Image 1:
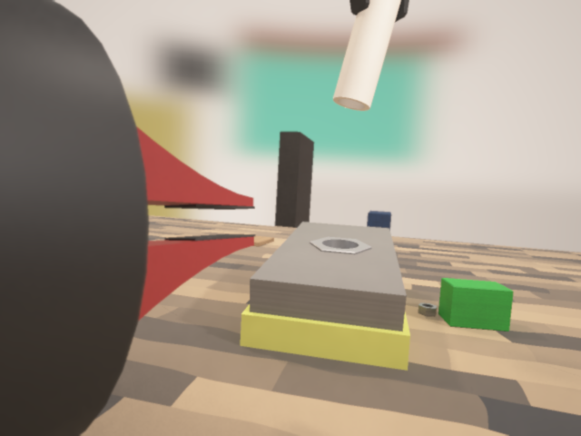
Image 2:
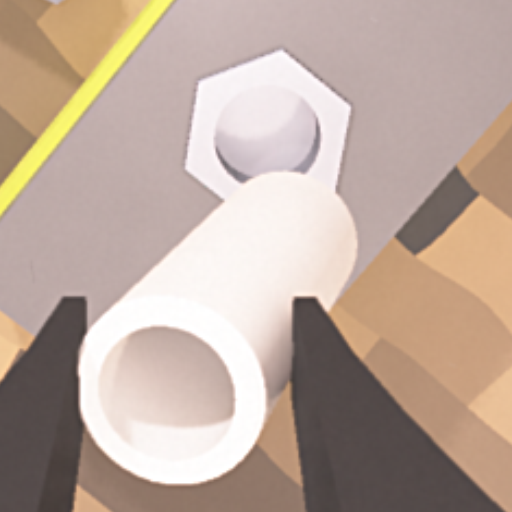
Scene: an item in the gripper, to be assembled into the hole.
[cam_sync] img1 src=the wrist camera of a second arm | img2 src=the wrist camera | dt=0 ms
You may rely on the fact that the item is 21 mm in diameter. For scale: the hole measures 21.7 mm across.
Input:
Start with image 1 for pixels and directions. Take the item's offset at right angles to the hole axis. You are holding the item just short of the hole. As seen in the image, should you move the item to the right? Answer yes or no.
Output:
No

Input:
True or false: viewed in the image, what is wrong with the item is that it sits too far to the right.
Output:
True

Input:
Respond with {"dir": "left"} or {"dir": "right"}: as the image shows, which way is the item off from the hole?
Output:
{"dir": "right"}

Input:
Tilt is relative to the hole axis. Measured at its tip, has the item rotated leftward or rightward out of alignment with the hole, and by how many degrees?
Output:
Leftward, 12.3°

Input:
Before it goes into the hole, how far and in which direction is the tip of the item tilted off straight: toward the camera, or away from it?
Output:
9.0° toward the camera

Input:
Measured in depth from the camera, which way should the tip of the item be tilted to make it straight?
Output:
Away from the camera

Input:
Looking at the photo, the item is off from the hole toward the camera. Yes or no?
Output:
No
